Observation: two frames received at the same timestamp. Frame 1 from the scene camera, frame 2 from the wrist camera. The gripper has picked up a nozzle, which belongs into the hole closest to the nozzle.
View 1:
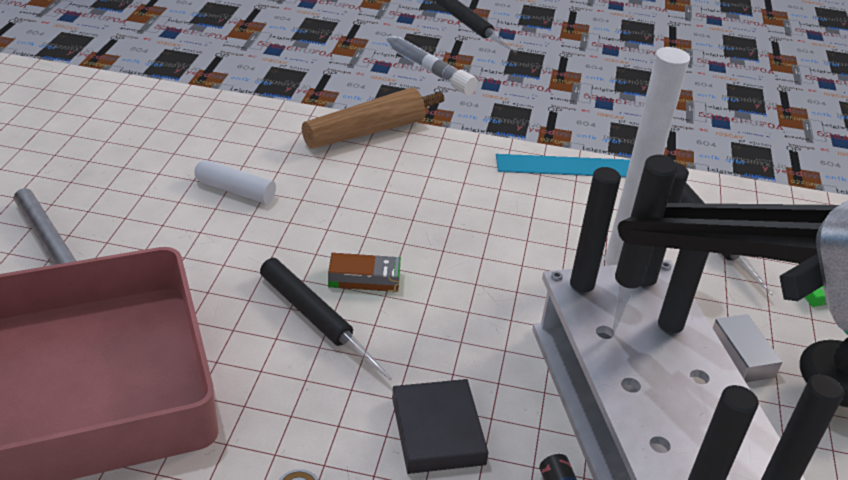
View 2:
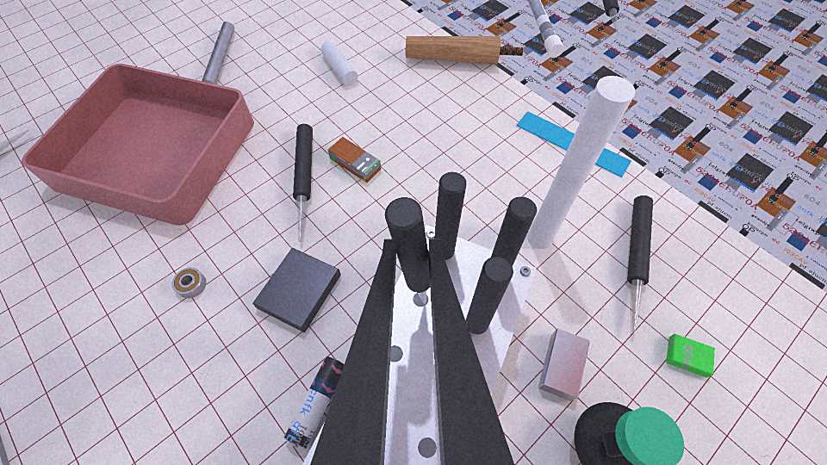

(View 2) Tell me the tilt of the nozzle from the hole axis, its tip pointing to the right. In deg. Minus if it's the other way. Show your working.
Tip at (424, 302)
50 mm back along its center line: (417, 271)
If it were straight, that would be at (427, 264)
The difference has a component of 9.4 px to the left
At about 2.14 px/mm, that's 9.4 / 2.14 = 4.4 mm
Its upper end leans asin(4.4 / 50) = 5° that way, so its tip points to the right
Final answer: +5
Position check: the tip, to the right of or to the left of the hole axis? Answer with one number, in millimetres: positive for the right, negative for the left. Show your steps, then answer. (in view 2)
Tip at (424, 302), hole at (420, 299)
Gap along the axis ≈ 2.7 mm
Pushed straight in, it lands at (424, 304)
Its miss has a component of 4.0 px to the right
Scale that way ≈ 1.74 px/mm
Offset = 4.0 / 1.74 = 2.3 mm
Final answer: +2.3
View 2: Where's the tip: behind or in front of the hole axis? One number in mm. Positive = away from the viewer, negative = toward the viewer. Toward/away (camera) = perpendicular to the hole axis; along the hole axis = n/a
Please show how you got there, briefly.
View 2: tip at (424, 302), hole at (420, 299)
View 1: tip at (613, 330), hole at (605, 332)
Let g be the gap along the axis, d the offset away from view 2's camera, and s the offset to the right in view 2
s ≈ 2.3 mm
In view 2 it looks -1.9 mm out along the axis: 0.37 g + 0.93 d - 0.01 s = -1.9
In view 1 it looks 1.9 mm out along the axis: 0.73 g + 0.43 d + 0.53 s = 1.9
Solving: g = 2.8 mm, d = -3.1 mm
Final answer: -3.1
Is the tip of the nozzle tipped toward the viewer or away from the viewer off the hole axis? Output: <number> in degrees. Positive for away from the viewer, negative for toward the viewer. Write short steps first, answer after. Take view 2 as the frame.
Tip at (424, 302)
50 mm back along its center line: (417, 271)
If it were straight, that would be at (427, 264)
The difference has a component of 7.9 px toward the viewer
At about 1.93 px/mm, that's 7.9 / 1.93 = 4.1 mm
Its upper end leans asin(4.1 / 50) = 5° that way, so its tip points away from the viewer
Final answer: +5
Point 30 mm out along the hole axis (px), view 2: (421, 277)
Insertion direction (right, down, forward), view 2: [0.00, 0.50, 0.87]
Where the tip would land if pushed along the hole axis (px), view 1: (612, 334)
